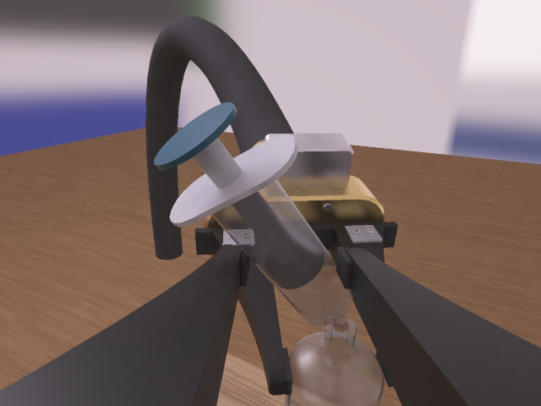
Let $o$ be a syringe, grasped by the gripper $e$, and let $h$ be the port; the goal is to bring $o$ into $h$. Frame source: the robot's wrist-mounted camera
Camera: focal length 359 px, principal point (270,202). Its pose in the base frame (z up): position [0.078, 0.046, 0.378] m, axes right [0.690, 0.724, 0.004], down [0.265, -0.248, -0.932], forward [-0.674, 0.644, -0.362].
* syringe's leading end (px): (341,319)
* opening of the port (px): (340,325)
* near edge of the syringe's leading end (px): (342,324)
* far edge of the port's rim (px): (341,319)
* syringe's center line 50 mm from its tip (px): (266,224)
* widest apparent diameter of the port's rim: 17 px
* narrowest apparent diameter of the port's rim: 12 px
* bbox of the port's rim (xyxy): [332, 318, 349, 331]
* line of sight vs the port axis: 47.0 deg
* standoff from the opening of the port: 3 mm
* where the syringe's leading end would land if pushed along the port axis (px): (341,325)
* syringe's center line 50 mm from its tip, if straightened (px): (360,188)
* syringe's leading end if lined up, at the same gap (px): (341,318)
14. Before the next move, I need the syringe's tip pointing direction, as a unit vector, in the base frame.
[0.22, 0.52, -0.82]
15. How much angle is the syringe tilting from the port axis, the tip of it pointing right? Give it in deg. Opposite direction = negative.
29.3
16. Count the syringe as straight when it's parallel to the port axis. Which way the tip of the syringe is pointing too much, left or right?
It points too much to the right.
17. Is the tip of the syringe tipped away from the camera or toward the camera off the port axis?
away
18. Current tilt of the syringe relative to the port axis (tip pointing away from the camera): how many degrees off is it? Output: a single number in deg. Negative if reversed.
18.5
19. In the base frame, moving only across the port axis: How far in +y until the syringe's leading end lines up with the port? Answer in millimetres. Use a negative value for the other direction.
0
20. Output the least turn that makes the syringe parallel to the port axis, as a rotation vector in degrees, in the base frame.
[-30, 17, 3]
